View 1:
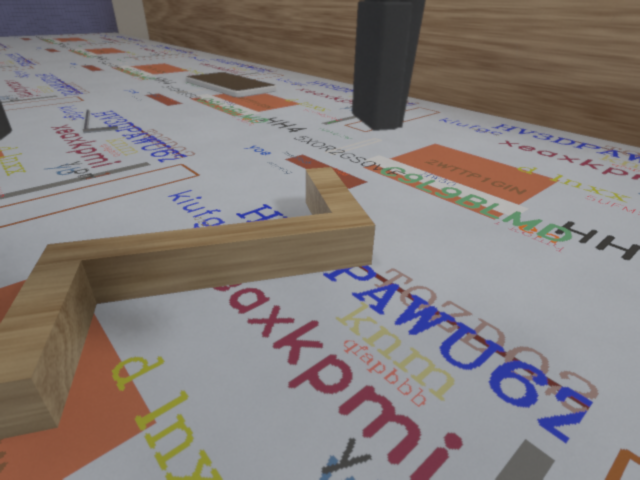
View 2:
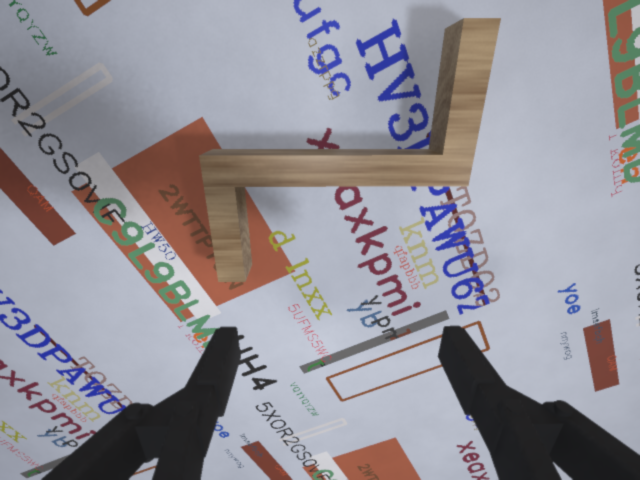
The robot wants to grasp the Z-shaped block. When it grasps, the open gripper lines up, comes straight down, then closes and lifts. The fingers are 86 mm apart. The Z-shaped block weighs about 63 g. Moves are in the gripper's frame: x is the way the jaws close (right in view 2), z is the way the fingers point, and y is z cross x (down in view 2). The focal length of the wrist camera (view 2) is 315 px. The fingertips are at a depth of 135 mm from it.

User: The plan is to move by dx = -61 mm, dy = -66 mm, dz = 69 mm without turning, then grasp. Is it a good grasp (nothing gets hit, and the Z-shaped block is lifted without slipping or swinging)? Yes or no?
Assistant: No

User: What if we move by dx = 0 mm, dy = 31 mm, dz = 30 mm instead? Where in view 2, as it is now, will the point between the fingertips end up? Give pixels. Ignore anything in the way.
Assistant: [334, 347]

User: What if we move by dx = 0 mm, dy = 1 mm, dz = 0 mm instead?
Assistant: [340, 343]
